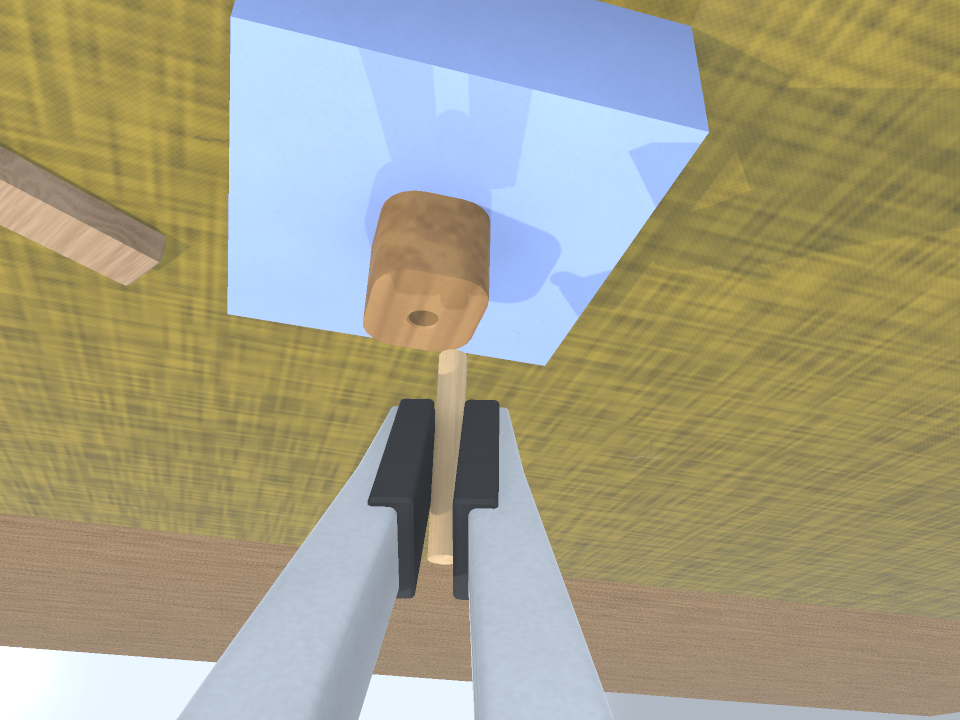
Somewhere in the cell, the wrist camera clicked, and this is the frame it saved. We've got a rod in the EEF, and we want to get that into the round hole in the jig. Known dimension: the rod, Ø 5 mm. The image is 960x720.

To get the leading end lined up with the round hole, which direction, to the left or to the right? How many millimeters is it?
5.8 mm left
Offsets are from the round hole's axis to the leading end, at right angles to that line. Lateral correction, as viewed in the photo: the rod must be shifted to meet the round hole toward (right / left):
Left
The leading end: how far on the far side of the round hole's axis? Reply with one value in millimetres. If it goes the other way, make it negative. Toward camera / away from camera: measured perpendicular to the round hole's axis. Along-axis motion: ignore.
-2.5
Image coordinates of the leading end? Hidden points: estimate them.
[453, 356]
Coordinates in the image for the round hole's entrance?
[423, 319]
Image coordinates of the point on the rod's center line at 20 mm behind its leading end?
[448, 460]
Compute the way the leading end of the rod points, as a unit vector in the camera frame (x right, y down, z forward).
[0.02, -0.86, 0.51]
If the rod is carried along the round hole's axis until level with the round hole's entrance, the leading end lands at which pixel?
[455, 314]
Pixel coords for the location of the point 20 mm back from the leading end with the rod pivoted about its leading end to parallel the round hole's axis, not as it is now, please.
[448, 460]
